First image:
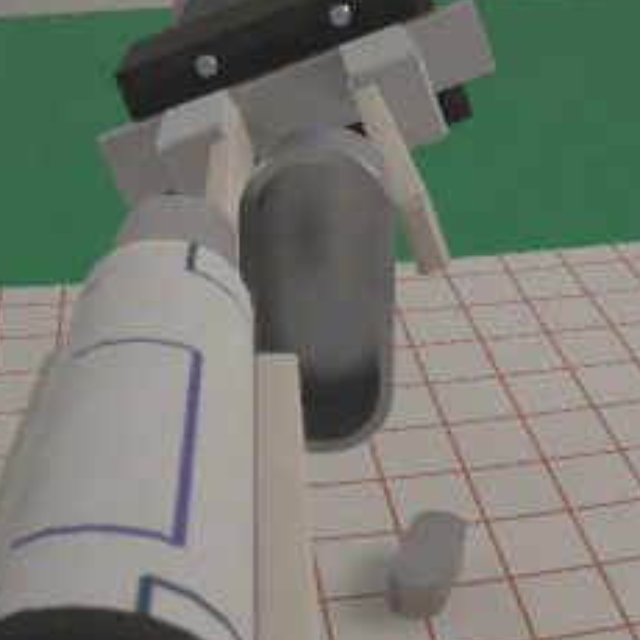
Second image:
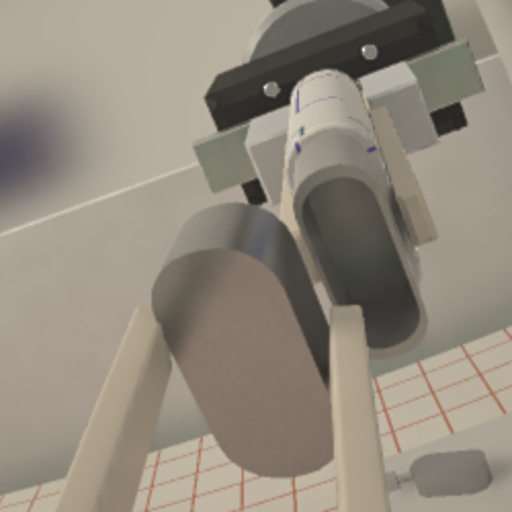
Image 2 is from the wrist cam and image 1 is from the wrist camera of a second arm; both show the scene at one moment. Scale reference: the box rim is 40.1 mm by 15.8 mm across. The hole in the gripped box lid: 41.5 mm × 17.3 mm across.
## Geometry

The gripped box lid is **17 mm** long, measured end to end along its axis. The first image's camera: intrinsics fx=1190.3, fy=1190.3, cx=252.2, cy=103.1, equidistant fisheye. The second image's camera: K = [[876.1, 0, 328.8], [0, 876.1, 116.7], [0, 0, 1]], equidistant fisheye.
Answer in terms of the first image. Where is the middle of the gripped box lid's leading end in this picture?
[317, 307]
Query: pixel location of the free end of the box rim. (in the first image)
[179, 337]
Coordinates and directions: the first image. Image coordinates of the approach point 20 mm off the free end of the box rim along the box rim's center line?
[186, 282]
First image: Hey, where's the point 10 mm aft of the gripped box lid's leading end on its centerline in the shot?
[321, 285]
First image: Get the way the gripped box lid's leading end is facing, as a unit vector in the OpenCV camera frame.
[-0.12, 0.15, -0.98]
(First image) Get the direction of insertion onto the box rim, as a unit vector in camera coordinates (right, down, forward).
[0.00, 0.22, -0.97]
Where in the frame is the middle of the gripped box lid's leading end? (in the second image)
[262, 318]
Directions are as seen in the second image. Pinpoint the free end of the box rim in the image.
[362, 266]
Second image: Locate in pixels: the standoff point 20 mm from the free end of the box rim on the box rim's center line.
[370, 313]
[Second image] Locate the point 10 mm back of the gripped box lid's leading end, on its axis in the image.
[255, 350]
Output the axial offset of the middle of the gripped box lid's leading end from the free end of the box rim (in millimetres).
9 mm
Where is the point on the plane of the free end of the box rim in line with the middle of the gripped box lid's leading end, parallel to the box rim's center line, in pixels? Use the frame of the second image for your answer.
[265, 297]
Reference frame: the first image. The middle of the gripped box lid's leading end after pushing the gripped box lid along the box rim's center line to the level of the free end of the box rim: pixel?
[320, 332]
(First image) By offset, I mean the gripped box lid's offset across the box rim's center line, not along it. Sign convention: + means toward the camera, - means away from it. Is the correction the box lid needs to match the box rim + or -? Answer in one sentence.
The correction is -.
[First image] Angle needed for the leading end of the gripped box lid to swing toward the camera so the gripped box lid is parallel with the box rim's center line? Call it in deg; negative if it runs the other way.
-4
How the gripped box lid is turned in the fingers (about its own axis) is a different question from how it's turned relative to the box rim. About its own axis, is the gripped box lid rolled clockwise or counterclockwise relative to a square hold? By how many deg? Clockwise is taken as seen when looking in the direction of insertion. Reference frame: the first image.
counterclockwise, 19°
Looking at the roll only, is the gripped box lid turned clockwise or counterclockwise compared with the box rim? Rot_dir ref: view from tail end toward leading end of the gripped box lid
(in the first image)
clockwise
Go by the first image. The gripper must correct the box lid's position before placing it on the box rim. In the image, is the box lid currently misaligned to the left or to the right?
To the right
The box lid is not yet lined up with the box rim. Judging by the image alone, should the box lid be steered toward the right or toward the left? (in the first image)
Toward the left
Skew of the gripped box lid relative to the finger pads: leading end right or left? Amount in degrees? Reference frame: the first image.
left, 5°
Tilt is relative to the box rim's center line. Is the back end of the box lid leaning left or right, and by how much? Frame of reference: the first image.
Right, 7°
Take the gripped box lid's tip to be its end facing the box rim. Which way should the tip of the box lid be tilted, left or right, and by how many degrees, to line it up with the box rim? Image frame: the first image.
Right, 7 degrees
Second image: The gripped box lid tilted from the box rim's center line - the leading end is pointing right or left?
right
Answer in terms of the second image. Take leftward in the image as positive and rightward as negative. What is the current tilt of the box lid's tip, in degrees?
-5°
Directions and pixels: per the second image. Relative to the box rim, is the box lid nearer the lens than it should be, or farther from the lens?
Farther
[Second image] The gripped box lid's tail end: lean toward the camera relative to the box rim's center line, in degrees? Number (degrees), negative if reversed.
-6
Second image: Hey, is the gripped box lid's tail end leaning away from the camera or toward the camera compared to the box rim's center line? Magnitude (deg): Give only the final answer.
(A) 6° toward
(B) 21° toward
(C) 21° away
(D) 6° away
D
